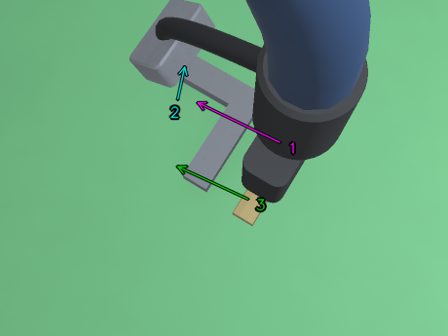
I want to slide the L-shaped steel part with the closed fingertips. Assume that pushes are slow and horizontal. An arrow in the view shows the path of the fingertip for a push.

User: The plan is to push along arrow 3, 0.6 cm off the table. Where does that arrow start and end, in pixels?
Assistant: From (248, 199) to (177, 166)

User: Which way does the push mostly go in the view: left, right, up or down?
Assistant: left

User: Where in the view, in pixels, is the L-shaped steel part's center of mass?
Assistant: (215, 111)

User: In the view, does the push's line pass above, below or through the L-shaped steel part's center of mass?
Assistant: Below it

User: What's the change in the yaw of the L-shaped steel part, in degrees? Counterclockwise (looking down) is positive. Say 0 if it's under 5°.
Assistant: -26
